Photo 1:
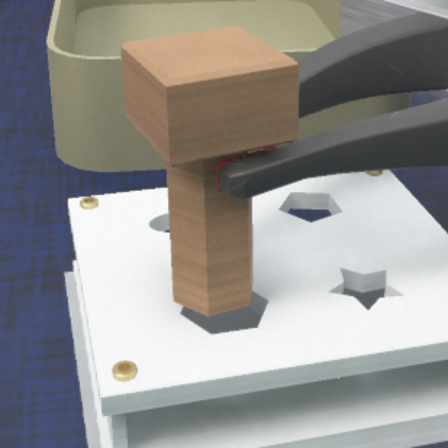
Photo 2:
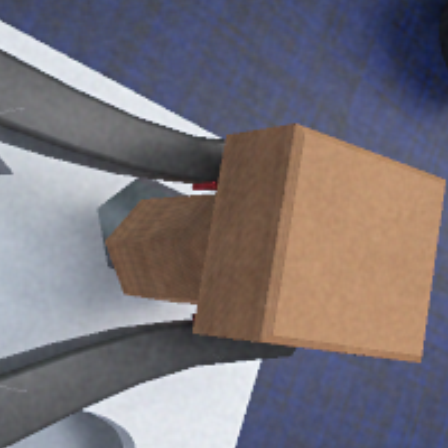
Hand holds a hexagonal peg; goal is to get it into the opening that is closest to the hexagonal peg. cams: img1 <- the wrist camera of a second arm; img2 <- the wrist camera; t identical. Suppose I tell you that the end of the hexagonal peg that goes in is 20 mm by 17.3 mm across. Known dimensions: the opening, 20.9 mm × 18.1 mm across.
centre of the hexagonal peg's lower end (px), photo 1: (213, 290)
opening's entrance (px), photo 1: (224, 307)
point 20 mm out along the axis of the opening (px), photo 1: (224, 231)
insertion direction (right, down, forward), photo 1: [0.00, 0.92, 0.40]
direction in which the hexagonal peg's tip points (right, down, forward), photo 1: [0.03, 0.92, 0.38]
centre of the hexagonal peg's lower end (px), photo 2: (159, 252)
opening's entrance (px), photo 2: (151, 230)
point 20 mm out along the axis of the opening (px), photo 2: (208, 225)
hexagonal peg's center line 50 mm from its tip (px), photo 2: (330, 252)
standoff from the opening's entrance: 2 mm
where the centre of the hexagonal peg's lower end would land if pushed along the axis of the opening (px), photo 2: (153, 252)
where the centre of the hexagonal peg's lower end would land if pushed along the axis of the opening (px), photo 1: (214, 298)
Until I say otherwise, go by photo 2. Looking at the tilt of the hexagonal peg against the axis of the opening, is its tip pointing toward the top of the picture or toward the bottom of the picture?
up
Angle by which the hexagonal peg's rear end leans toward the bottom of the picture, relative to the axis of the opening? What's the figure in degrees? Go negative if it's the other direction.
2
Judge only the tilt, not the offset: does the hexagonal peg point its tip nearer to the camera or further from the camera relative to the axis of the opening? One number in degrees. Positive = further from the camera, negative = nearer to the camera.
0
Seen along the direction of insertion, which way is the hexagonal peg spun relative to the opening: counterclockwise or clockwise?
It's spun counterclockwise.
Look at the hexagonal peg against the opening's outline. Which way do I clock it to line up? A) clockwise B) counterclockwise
A
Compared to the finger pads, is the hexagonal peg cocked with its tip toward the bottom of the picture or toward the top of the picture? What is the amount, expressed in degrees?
0°
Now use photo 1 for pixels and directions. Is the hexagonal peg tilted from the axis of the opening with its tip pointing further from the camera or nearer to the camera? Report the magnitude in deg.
nearer, 1°
